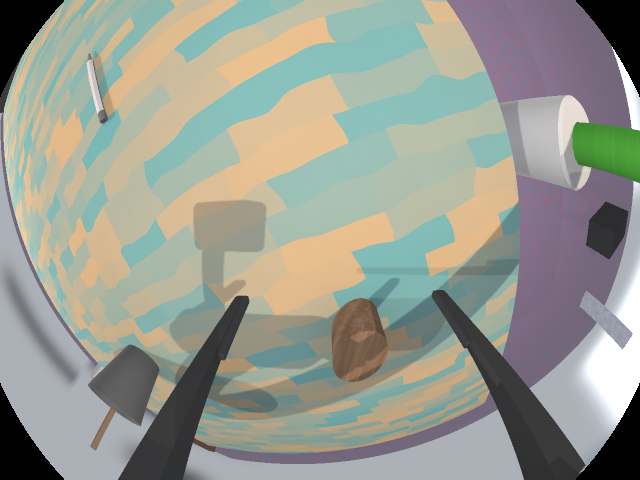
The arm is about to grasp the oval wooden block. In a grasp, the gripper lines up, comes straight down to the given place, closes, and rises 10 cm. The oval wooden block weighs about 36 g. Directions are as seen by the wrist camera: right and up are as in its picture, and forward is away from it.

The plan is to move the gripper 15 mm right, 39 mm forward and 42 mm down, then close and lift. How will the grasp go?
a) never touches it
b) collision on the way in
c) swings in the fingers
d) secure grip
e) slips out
d

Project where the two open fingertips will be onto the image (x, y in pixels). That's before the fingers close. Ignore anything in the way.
[289, 339] and [419, 332]

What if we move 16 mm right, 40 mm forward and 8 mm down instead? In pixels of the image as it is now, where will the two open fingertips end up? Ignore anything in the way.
[290, 295] and [424, 290]

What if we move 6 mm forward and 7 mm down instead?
[253, 308] and [426, 302]

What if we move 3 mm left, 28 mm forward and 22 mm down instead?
[259, 318] and [405, 315]

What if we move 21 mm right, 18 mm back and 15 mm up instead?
[281, 277] and [482, 268]

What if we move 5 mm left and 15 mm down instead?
[243, 323] and [422, 319]
